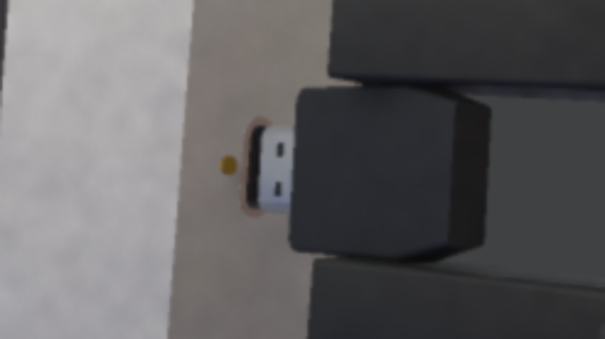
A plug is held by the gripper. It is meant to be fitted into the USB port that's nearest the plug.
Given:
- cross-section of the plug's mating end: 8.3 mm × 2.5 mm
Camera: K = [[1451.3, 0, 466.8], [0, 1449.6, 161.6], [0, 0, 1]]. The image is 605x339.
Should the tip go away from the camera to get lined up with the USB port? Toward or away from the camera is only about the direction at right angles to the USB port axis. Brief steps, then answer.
Tip at (269,169), USB port at (257,167)
Gap along the axis ≈ 7.6 mm
Pushed straight in, it lands at (214,165)
Its miss has a component of 43.4 px toward the camera
Scale that way ≈ 7.25 px/mm
Offset = 43.4 / 7.25 = 6.0 mm
So: Yes

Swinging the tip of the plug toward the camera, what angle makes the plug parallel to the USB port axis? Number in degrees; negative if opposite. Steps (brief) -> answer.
If it were straight, the plug would be seen about 45° from end-on
It's seen about 35° from end-on
Its rear end leans 45 - 35 = 10° toward the camera, so its tip points away from the camera
So: 10

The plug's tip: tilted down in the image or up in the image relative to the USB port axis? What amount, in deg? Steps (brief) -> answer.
Tip at (269,169)
20 mm back along its center line: (405,173)
If it were straight, that would be at (433,182)
The difference has a component of 7.1 px up in the image
At about 11.56 px/mm, that's 7.1 / 11.56 = 0.6 mm
Its rear end leans asin(0.6 / 20) = 2° that way, so its tip points down in the image
So: 2° down
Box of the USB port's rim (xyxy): [245, 125, 270, 209]
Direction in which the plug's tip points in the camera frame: [-0.68, -0.01, 0.73]
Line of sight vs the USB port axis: 45°
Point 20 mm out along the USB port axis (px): (409,179)
